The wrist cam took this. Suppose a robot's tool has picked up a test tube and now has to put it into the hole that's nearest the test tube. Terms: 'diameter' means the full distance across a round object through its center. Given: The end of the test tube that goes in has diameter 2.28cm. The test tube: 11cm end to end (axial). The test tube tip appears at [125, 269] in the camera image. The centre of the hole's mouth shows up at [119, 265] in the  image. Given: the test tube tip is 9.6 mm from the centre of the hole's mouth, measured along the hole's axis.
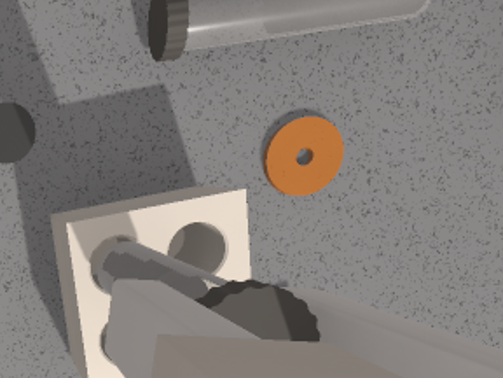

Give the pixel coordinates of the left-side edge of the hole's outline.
[90, 265]
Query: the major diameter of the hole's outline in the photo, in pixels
59 px
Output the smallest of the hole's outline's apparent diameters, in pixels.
54 px
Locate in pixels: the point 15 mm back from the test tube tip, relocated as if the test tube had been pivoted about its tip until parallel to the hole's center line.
[135, 276]
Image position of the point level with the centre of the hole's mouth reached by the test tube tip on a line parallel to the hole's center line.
[119, 266]
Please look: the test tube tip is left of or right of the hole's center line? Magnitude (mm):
0 mm
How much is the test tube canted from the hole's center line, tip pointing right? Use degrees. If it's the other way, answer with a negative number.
0
